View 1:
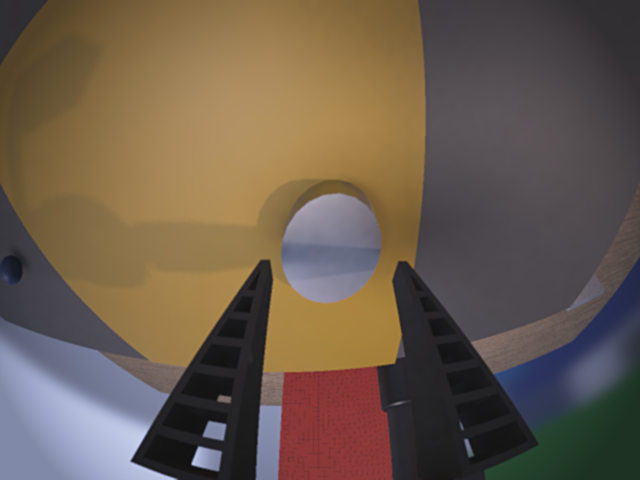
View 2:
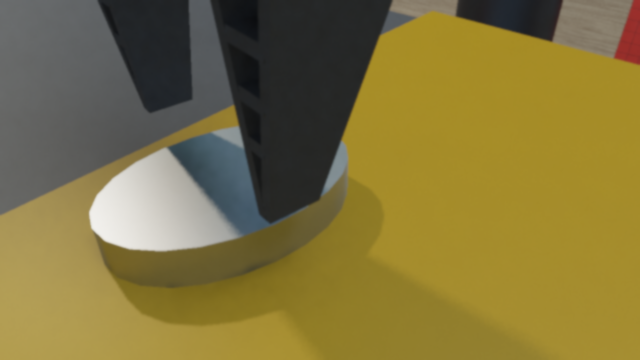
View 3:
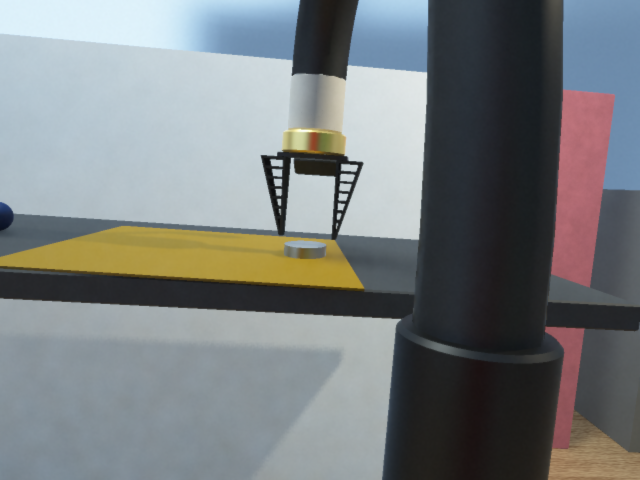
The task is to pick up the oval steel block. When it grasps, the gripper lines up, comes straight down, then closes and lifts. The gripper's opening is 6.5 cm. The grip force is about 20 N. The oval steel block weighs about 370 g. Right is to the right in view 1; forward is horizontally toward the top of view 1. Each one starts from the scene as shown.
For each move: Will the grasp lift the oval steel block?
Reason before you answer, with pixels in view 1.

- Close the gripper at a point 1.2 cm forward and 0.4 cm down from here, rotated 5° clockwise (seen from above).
Open fingertips: (269, 243) and (396, 252)
Their height above the table: 1.9 cm
Way in: clear.
Between the pads: nothing. They close 0.5 cm short of it.
Answer: No

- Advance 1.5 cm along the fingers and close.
Open fingertips: (275, 250) and (389, 252)
Their height above the table: 0.8 cm
Way in: clear.
The fingers overlap it by 0.5 cm from their tips.
Width at the pads: 5.3 cm
Once gripped, the pads press on it head-on.
Weight: about 370 g
Center of mass: (330, 250), 0.1 cm horizontally from the middle of where it's gripped
The pads can hold that.
Answer: Yes

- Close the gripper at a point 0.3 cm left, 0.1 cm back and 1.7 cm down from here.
Open fingertips: (271, 249) and (384, 251)
Their height above the table: 0.7 cm
Way in: clear.
The fingers overlap it by 0.7 cm from their tips.
Width at the pads: 5.3 cm
Once gripped, the pads press on it head-on.
Weight: about 370 g
Center of mass: (330, 250), 0.1 cm horizontally from the middle of where it's gripped
The pads can hold that.
Answer: Yes

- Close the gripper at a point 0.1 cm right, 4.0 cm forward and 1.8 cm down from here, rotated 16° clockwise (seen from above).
Open fingertips: (270, 167) and (397, 203)
Their height above the table: 0.5 cm
Way in: clear.
The fingers overlap it by 0.8 cm from their tips.
They meet a corner or a slope.
That's too steep for friction to hold.
Answer: No

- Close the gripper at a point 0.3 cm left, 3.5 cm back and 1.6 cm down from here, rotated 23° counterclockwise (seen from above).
Open fingertips: (283, 299) and (374, 276)
Their height above the table: 0.8 cm
Way in: clear.
The fingers overlap it by 0.6 cm from their tips.
They meet a corner or a slope.
That's too steep for friction to hold.
Answer: No
